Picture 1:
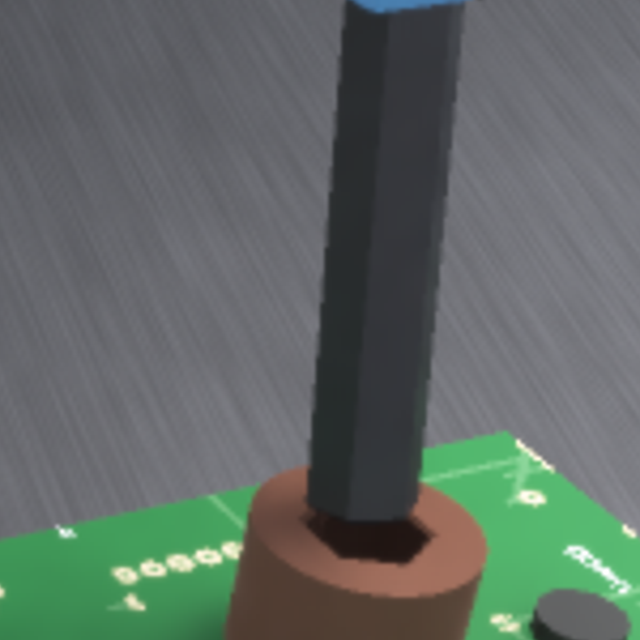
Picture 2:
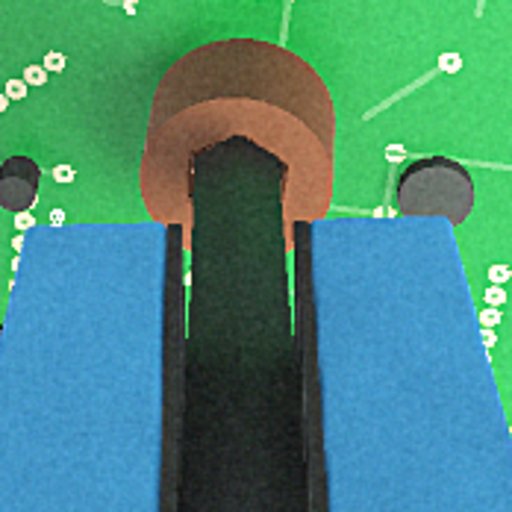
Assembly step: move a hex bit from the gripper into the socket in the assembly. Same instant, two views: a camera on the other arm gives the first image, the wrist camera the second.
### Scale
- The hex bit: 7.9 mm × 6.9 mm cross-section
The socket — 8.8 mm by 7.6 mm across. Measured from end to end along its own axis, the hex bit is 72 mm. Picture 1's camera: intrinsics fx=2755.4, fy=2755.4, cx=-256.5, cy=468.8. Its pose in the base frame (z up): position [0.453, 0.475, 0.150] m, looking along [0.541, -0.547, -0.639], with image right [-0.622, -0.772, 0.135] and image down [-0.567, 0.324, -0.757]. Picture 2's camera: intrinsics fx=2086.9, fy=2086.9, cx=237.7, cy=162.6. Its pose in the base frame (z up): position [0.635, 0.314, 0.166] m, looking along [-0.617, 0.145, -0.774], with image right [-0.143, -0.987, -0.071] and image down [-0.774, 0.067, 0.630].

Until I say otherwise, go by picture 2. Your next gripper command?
Swing the hex bit's back end 2 degrees to the left and 14 degrees away from the viewer, pivoting on its tip. Roll it 8 degrees clockwise, as seen from its back end. Move the hex bit 1.1 mm away from the viewer. Then slide it straight in.

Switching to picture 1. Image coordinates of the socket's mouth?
(368, 527)

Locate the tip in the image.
(361, 508)

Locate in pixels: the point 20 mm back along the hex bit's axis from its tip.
(385, 226)

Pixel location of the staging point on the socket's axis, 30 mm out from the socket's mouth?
(462, 132)

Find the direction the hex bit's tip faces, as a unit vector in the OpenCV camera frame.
[0.00, 0.94, 0.34]

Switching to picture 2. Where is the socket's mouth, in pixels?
(236, 182)

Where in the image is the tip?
(236, 177)

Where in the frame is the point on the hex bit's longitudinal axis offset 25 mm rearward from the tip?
(239, 286)

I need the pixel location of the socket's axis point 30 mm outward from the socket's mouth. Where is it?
(212, 402)

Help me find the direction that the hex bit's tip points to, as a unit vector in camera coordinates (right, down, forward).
[-0.01, -0.31, 0.95]

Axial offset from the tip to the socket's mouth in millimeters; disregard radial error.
0.9 mm

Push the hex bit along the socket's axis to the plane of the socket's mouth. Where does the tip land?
(237, 171)

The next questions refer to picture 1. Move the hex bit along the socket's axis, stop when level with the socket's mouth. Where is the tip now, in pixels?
(358, 519)

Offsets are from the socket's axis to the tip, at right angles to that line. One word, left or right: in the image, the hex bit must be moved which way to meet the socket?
right

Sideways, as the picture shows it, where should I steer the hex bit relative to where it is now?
Further right
